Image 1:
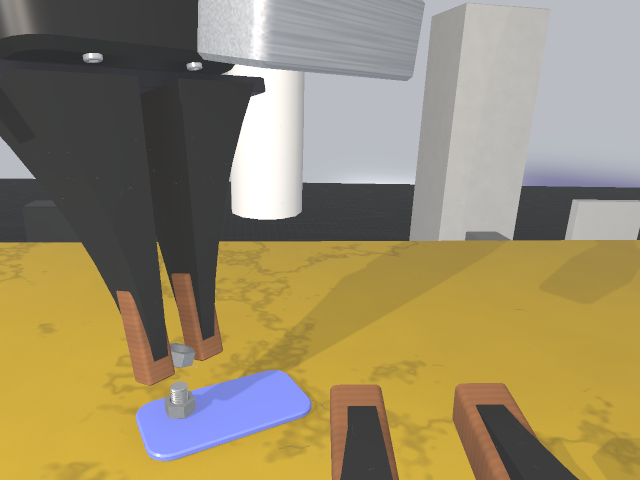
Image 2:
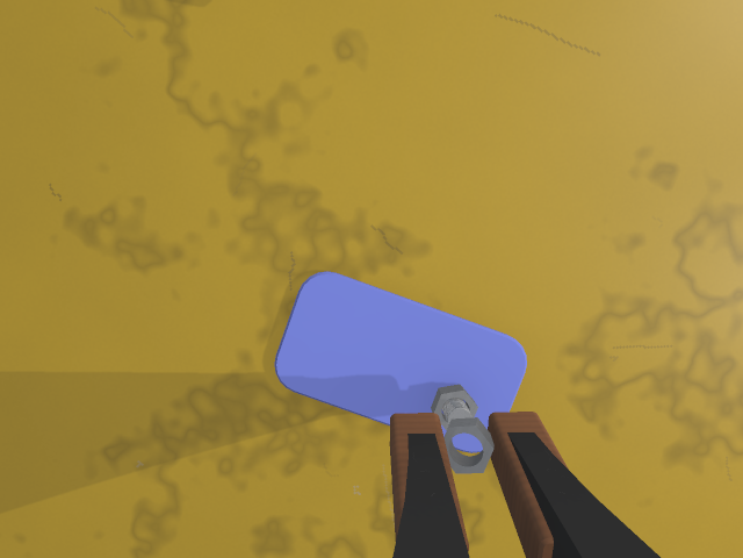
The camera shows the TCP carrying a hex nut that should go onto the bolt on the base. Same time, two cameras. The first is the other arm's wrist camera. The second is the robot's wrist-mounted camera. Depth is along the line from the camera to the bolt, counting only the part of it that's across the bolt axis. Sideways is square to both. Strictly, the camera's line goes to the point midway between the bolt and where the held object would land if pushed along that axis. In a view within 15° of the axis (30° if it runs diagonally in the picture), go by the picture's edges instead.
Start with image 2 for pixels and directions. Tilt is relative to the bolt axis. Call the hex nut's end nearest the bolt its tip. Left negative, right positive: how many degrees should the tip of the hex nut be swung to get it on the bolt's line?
-15°
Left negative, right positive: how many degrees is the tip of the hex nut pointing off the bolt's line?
15°
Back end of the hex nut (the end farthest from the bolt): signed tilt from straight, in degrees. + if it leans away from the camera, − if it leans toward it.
-9°
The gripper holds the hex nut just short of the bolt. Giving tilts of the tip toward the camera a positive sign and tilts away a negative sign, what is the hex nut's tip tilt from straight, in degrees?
-9°
